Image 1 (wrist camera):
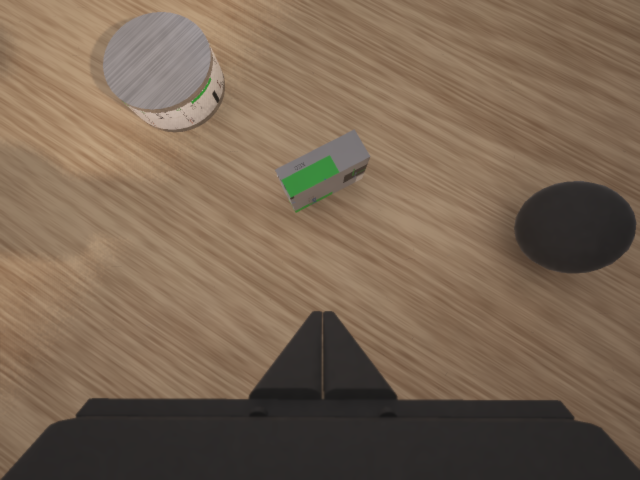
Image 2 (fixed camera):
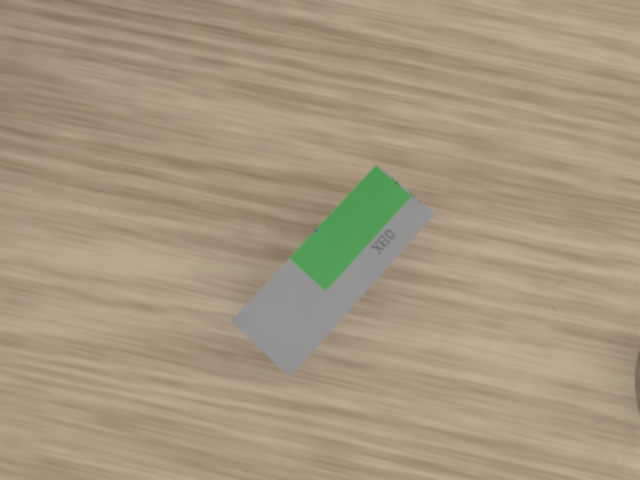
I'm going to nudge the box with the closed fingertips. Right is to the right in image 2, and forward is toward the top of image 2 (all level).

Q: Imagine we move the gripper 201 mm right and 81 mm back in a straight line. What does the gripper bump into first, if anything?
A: Nothing
